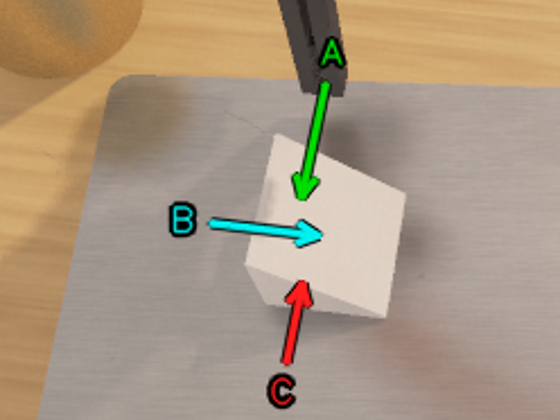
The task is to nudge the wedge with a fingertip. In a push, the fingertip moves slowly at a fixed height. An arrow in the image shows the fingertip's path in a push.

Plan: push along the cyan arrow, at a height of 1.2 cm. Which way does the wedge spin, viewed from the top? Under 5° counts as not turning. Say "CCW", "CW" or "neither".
neither
